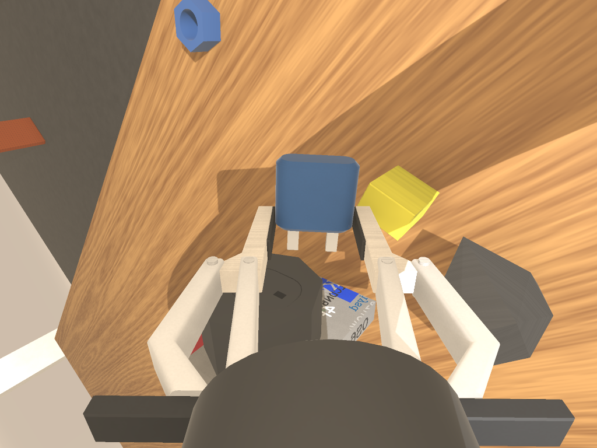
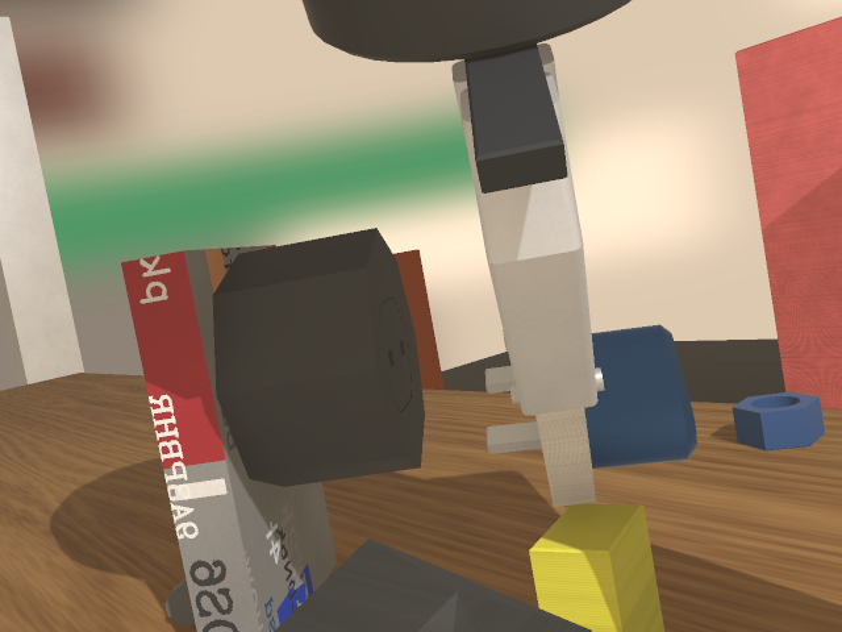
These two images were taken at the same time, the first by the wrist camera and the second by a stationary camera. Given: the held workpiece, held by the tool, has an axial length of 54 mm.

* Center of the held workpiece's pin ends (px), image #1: (311, 249)
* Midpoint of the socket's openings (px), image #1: (266, 287)
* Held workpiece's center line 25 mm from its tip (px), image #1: (314, 210)
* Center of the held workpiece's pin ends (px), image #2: (486, 409)
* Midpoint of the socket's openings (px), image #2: (397, 352)
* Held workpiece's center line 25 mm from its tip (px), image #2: (574, 399)
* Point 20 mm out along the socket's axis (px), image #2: (459, 342)
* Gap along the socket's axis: 27 mm
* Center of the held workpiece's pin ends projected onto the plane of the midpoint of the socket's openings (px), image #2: (396, 423)
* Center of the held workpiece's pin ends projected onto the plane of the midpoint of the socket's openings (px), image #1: (311, 286)
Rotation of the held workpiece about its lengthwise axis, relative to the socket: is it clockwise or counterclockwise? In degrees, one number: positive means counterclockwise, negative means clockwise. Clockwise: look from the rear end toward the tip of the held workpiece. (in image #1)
37
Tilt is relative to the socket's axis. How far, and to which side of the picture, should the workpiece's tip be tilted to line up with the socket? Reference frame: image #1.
3° to the right
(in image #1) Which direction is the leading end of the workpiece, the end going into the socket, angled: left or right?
left
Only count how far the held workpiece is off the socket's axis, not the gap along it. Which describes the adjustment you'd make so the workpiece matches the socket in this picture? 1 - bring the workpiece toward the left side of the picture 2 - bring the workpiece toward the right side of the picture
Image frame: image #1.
1
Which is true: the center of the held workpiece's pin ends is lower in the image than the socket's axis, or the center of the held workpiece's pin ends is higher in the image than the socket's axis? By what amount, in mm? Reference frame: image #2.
21 mm lower
